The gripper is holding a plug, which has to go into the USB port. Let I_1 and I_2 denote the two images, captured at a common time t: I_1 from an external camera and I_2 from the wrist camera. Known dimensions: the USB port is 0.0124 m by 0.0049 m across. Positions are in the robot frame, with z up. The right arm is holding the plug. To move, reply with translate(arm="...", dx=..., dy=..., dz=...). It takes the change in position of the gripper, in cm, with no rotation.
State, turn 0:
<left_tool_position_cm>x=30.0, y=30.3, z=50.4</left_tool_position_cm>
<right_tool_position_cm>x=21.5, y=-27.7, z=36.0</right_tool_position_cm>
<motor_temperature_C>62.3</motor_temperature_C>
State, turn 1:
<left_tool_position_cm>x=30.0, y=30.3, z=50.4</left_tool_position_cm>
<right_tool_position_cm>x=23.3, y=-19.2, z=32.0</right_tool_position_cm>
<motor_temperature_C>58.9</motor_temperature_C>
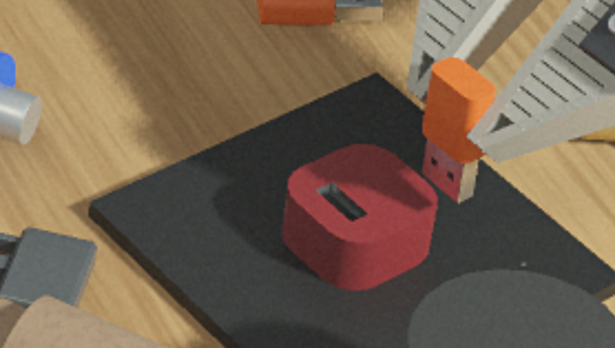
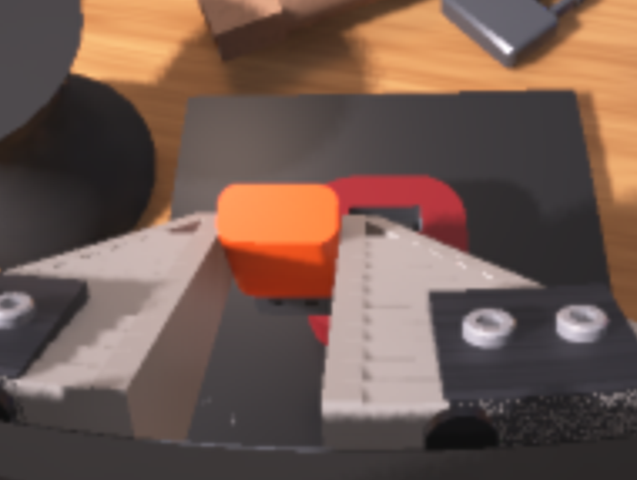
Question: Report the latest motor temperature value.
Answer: 58.9 C

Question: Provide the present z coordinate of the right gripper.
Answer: 32.0 cm

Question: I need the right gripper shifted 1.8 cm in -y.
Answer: translate(arm="right", dx=0.0, dy=-1.8, dz=0.0)

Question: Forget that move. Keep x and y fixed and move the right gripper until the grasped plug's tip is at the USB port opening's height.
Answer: translate(arm="right", dx=0.0, dy=0.0, dz=-0.7)
